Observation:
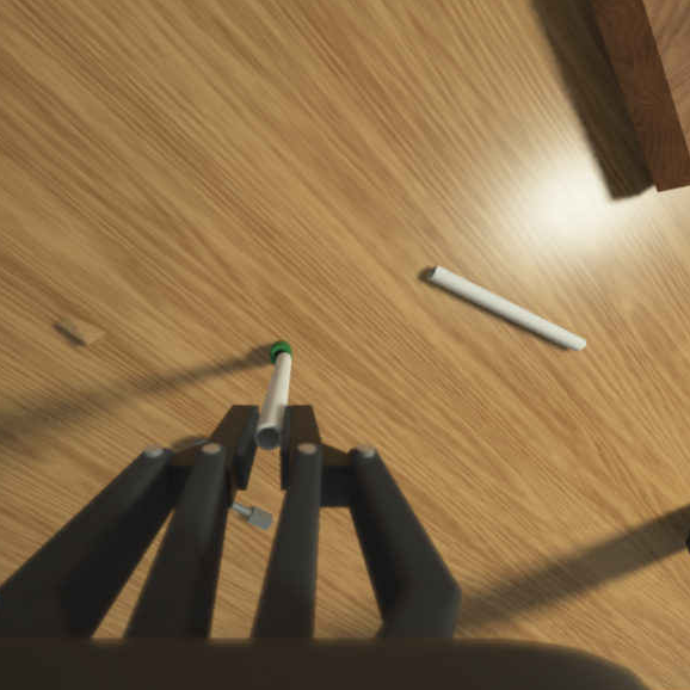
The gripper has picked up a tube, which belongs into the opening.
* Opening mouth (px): (280, 356)
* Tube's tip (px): (284, 359)
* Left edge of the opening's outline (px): (273, 356)
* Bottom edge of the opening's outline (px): (281, 364)
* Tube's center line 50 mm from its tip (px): (280, 378)
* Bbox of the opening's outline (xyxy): [273, 349, 288, 364]
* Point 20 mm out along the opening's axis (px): (280, 363)
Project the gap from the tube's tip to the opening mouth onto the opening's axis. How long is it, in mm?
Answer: Hard to tell from nearly end-on: about 0 to 16 mm. A side view would settle it.
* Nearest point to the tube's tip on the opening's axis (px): (280, 358)
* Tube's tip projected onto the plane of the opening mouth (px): (284, 357)
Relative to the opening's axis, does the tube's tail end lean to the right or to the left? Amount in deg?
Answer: Left, 3°
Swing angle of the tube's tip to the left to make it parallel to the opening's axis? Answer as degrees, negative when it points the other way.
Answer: +3
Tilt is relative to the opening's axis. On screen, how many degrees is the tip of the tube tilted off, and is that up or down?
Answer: 2°, down
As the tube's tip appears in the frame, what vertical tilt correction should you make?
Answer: Tip tilted up
